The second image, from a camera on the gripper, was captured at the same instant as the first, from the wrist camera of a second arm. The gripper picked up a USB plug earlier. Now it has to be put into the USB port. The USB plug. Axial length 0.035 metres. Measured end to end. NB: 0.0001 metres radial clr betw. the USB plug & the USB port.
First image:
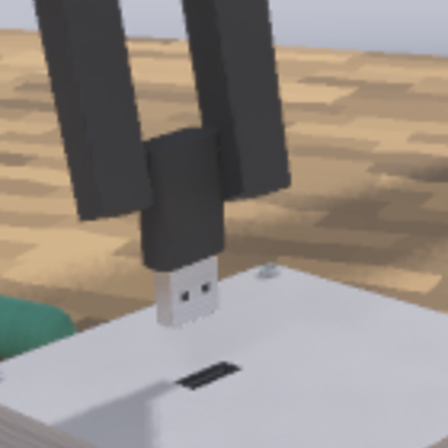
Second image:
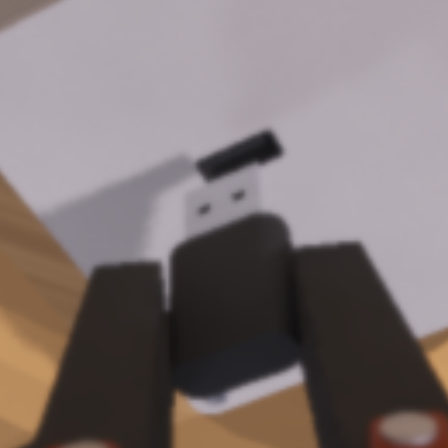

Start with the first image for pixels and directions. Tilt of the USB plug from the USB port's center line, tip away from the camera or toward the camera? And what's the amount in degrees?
away, 2°
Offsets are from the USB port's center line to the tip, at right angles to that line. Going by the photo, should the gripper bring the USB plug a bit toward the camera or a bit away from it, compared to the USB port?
A bit toward the camera, 2.1 mm.
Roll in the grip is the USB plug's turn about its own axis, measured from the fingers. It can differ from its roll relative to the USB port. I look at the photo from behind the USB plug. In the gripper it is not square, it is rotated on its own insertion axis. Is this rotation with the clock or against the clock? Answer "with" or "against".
against
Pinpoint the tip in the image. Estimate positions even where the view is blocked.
(189, 317)
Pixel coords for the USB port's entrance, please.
(208, 375)
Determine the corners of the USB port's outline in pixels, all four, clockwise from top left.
(175, 382), (223, 362), (241, 368), (193, 389)
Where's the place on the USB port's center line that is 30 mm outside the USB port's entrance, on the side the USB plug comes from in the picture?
(201, 223)
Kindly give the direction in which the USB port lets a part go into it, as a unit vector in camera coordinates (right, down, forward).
[0.02, 0.94, 0.35]
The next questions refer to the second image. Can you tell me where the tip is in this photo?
(227, 188)
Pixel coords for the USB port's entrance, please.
(239, 158)
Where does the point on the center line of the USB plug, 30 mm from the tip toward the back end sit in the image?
(233, 339)
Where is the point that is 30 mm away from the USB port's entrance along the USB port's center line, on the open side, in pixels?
(252, 291)
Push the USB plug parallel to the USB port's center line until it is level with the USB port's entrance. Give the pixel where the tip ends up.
(223, 143)
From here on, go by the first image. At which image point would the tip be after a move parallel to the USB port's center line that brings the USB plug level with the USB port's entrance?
(191, 371)
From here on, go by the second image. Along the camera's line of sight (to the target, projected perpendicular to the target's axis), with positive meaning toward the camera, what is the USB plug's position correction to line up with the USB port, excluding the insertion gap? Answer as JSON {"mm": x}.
{"mm": -3.0}
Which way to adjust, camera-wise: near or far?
Far.
